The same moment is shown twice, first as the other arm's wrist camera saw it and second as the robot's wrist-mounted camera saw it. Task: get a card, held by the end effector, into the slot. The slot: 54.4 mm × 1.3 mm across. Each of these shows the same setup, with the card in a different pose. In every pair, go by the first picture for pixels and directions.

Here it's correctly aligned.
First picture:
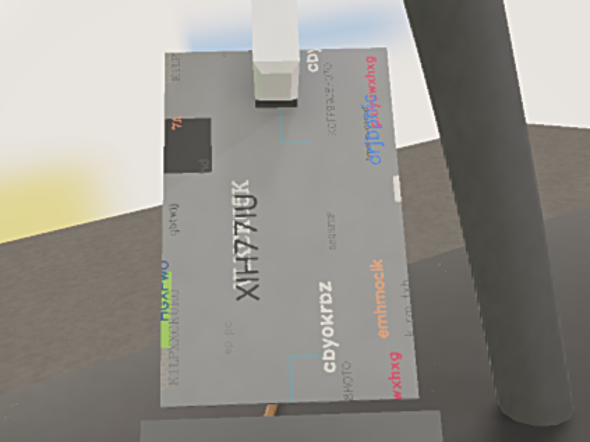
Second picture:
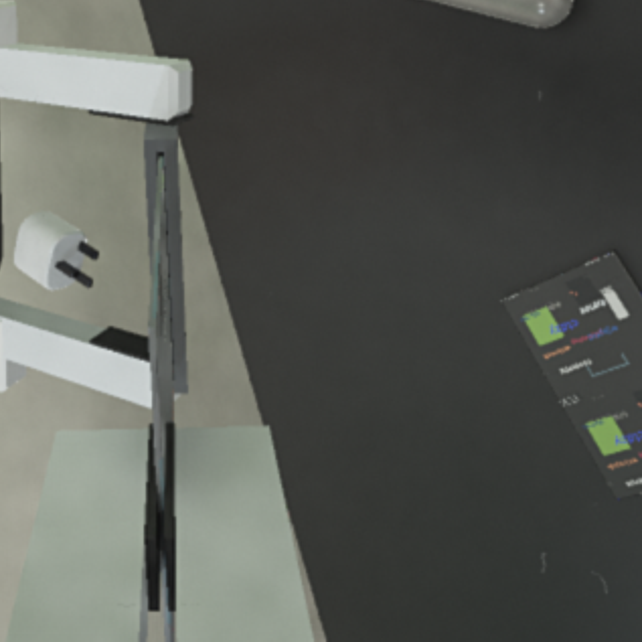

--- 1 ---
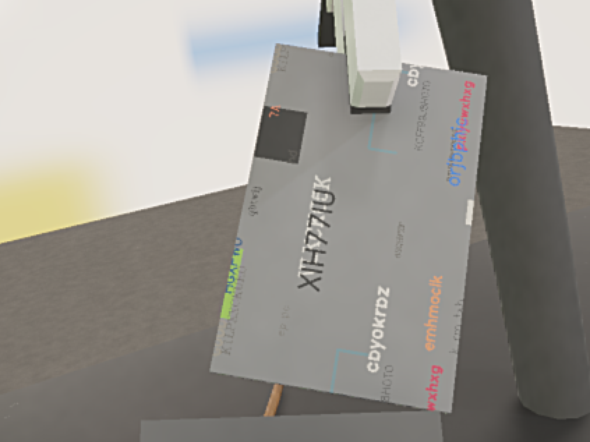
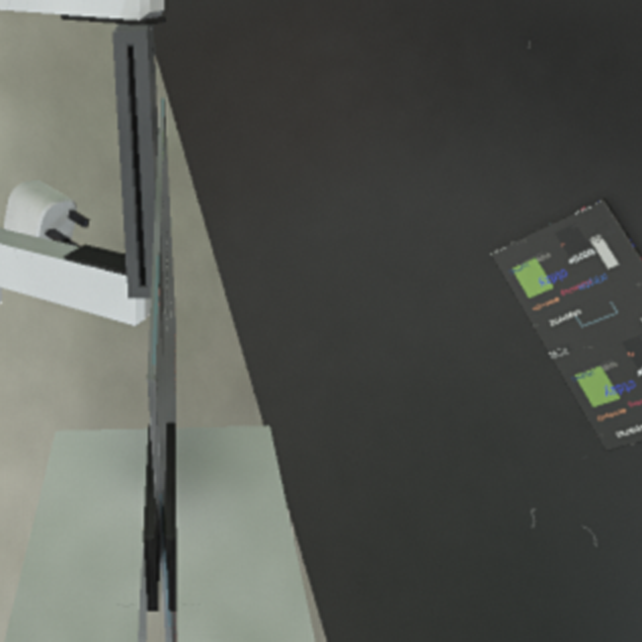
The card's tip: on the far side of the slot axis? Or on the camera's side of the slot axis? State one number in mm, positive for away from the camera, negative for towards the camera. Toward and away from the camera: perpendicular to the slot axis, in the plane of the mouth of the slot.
7
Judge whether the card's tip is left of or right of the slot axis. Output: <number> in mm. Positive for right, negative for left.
9
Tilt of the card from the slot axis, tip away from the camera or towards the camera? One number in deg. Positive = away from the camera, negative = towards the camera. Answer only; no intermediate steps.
0
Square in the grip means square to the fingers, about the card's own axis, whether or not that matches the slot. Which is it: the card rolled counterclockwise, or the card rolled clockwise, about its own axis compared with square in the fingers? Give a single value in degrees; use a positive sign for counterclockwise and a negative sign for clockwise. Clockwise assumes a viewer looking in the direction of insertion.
0
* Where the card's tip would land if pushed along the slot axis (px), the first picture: [330, 418]
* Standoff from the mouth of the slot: 6 mm

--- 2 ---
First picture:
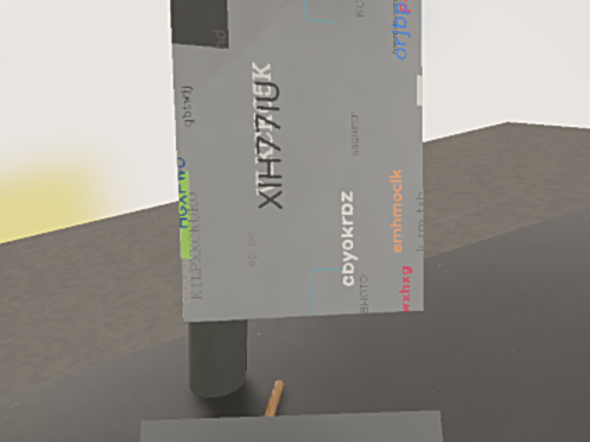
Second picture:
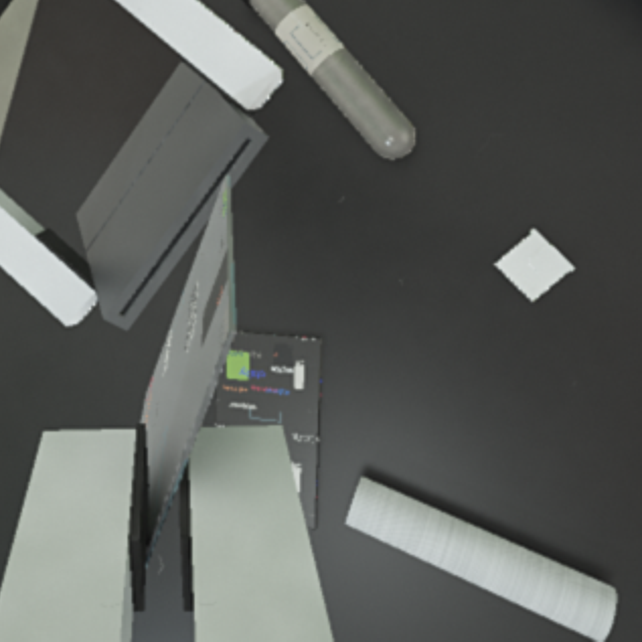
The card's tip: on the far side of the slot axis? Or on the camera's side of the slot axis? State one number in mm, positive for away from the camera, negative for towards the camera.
-1
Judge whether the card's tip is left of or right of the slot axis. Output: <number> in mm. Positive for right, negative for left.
5
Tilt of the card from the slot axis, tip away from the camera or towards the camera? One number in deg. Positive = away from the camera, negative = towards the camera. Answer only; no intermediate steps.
19
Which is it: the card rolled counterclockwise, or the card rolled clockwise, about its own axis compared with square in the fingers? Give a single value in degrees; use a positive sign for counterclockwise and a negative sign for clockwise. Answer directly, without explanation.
-21
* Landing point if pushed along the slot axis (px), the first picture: [315, 415]
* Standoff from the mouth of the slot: 21 mm

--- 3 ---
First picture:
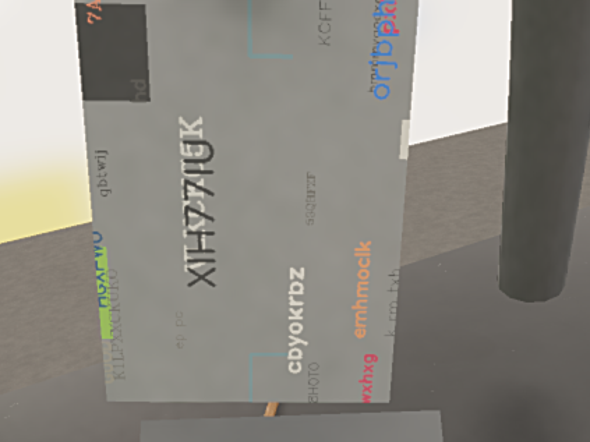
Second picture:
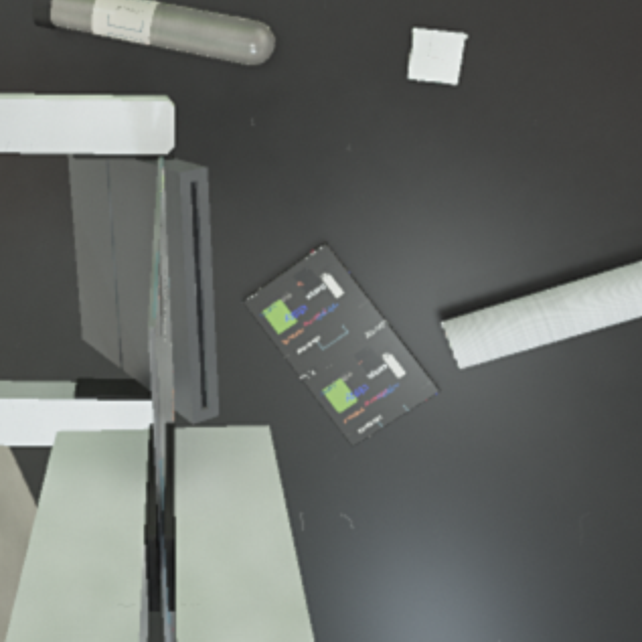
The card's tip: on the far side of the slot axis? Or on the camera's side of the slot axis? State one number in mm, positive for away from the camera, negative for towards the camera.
-10
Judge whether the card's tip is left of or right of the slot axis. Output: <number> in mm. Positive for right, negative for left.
-8
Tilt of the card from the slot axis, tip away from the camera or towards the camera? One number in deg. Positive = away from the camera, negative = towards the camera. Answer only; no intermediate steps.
31
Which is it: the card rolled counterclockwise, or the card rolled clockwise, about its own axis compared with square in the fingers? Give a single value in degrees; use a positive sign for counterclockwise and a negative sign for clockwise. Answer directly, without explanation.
0
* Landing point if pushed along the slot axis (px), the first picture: [249, 413]
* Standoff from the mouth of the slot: 2 mm
